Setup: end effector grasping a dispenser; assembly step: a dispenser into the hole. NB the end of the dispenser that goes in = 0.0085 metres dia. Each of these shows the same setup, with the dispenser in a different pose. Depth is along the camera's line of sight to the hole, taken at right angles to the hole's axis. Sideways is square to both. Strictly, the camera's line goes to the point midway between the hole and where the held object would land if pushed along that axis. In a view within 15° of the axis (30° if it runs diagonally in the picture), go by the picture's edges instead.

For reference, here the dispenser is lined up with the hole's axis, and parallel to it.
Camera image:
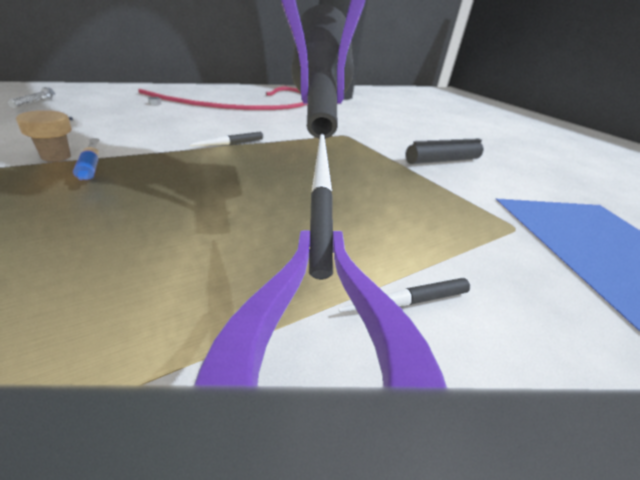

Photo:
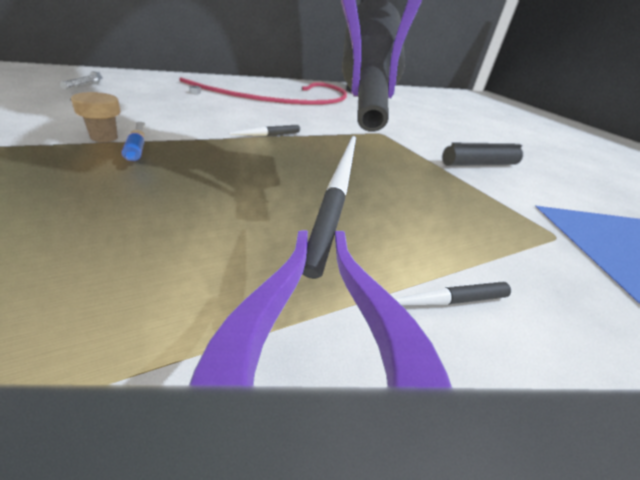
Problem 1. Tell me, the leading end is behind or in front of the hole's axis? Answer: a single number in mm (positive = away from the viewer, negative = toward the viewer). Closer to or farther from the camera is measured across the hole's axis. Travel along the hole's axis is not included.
1
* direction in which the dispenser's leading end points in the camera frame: [0.25, -0.79, 0.56]

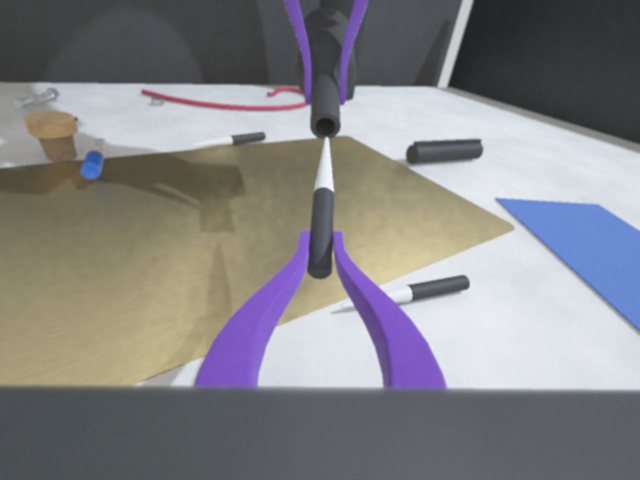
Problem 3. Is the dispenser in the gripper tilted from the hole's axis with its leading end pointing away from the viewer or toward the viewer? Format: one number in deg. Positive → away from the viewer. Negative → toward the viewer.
2
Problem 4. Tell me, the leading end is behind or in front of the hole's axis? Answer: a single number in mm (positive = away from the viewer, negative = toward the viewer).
-1
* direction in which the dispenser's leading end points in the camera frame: [0.04, -0.79, 0.61]

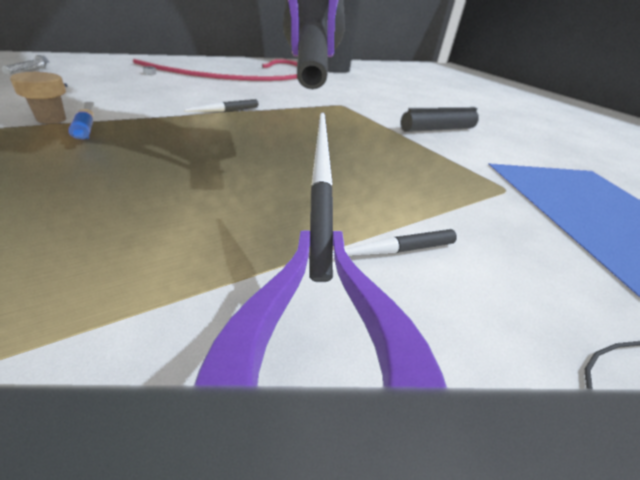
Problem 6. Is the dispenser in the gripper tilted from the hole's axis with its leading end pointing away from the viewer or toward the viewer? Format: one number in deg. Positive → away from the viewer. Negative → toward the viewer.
-10
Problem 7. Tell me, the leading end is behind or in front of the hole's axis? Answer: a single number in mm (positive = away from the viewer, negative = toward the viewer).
-1
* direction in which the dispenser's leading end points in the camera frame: [0.01, -0.92, 0.39]

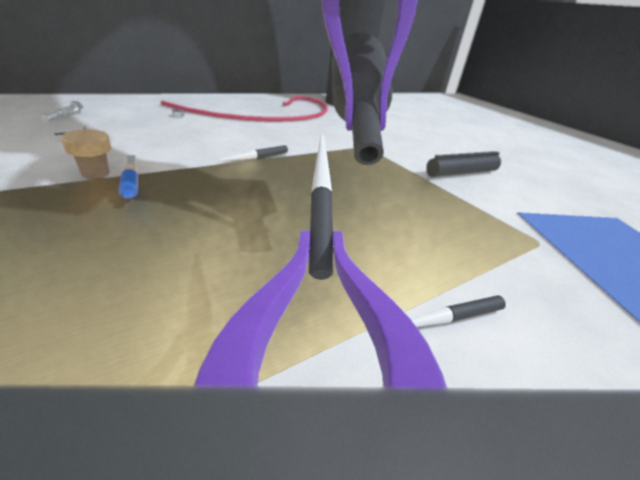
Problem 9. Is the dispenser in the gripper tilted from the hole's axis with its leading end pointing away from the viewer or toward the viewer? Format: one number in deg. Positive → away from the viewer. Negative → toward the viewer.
0
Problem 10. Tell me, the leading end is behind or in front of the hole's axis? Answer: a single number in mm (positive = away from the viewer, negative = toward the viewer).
-18
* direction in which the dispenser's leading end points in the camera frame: [0.01, -0.81, 0.58]

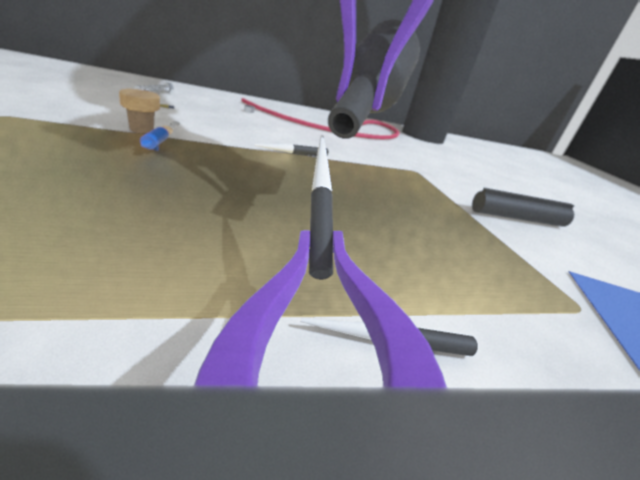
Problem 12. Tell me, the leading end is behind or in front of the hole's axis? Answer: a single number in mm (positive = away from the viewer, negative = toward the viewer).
11
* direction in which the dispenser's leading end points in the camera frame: [0.01, -0.81, 0.58]

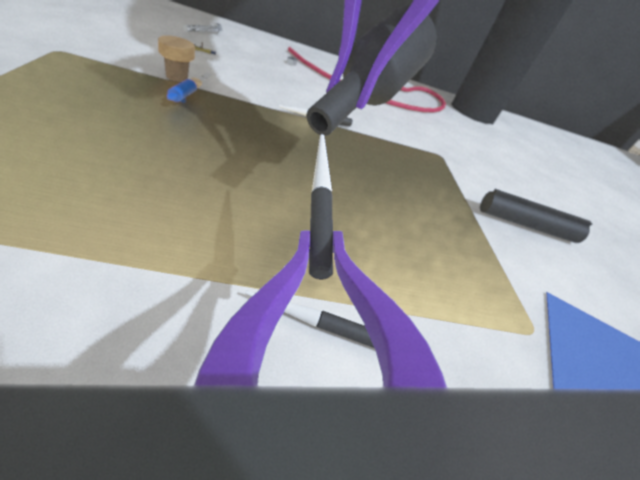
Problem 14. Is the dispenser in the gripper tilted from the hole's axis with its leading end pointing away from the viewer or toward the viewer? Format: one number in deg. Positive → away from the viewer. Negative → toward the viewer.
23
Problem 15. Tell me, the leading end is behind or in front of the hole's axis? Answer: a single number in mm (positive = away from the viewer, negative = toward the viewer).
-1
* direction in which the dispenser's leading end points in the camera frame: [0.01, -0.81, 0.58]

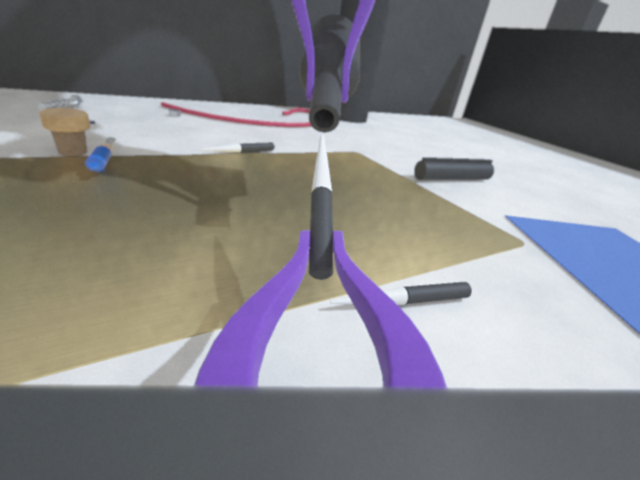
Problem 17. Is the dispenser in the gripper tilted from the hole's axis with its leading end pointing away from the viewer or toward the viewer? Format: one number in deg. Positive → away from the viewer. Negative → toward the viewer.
-5
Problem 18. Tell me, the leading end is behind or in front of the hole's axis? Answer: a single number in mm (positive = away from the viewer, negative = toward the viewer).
2
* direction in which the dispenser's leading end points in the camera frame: [0.01, -0.81, 0.58]
